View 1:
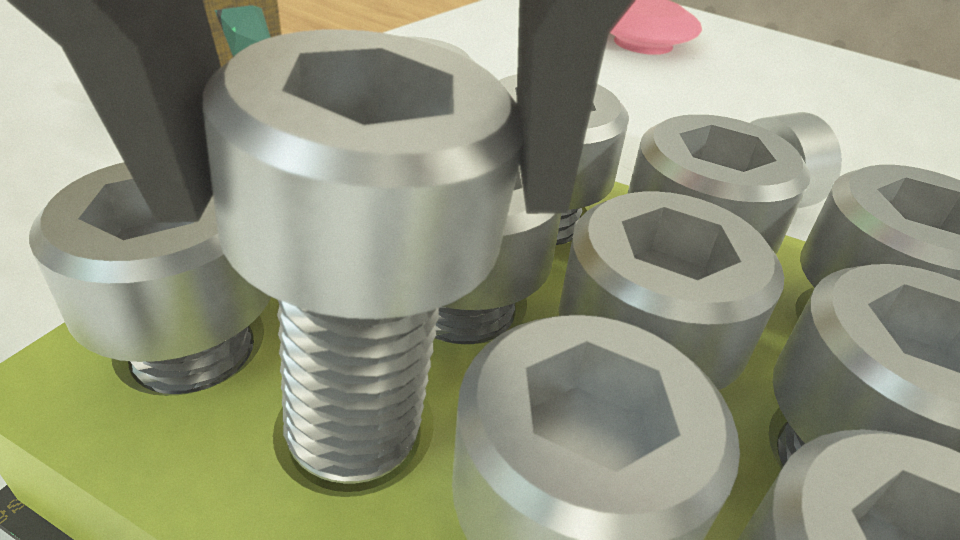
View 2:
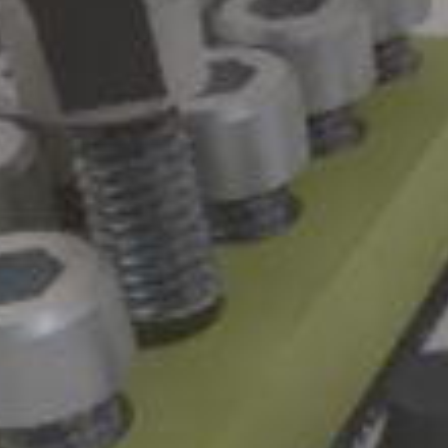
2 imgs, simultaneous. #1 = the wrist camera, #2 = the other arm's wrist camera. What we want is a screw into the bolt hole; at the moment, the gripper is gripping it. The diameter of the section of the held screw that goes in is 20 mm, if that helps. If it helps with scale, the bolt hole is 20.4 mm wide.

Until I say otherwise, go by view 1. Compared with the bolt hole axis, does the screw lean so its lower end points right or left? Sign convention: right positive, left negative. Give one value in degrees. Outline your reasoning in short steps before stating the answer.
Lower end at (352, 428)
50 mm back along its center line: (371, 126)
If it were straight, that would be at (324, 122)
The difference has a component of 46.0 px right
At about 10.07 px/mm, that's 46.0 / 10.07 = 4.6 mm
Its back end leans asin(4.6 / 50) = 5° that way, so its lower end points left
Answer: -5

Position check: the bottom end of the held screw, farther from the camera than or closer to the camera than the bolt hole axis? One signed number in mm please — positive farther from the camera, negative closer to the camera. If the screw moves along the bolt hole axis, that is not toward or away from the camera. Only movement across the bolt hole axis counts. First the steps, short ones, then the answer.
View 1: lower end at (352, 428), bolt hole at (354, 425)
View 2: lower end at (167, 297), bolt hole at (158, 311)
Let g be the gap along the axis, d the offset away from view 1's camera, and s the offset to the right in view 1
s ≈ -0.4 mm
In view 1 it looks -0.3 mm out along the axis: 0.61 g + 0.79 d = -0.3
In view 2 it looks 1.9 mm out along the axis: 0.86 g - 0.05 d + 0.51 s = 1.9
Solving: g = 2.3 mm, d = -2.2 mm
Answer: -2.2

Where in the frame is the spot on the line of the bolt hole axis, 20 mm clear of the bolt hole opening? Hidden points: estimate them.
(346, 333)

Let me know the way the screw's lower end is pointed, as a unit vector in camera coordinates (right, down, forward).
[-0.16, 0.76, 0.62]

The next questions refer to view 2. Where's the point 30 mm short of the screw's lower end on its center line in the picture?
(128, 136)

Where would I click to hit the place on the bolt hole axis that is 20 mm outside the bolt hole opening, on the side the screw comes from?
(131, 211)

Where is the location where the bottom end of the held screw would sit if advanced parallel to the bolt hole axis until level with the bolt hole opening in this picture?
(170, 308)

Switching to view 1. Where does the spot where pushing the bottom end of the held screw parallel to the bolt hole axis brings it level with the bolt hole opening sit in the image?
(353, 437)
